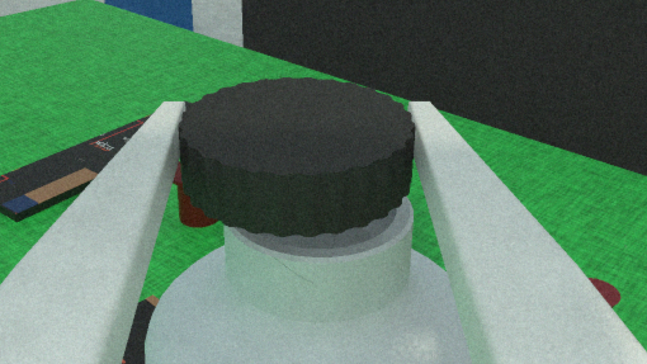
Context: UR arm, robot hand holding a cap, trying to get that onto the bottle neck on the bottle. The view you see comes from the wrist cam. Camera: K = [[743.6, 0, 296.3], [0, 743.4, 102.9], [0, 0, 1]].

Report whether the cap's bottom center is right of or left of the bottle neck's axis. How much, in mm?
Left, 4.7 mm
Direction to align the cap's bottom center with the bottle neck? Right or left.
Right
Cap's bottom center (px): (296, 174)
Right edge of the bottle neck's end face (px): (409, 205)
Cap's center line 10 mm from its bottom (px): (296, 131)
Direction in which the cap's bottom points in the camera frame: [0.00, 0.92, 0.39]
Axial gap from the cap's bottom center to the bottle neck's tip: 8.5 mm
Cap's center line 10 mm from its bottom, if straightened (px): (296, 131)
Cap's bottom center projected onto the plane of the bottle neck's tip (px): (296, 209)
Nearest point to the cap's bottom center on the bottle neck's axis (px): (318, 170)
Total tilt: 0°
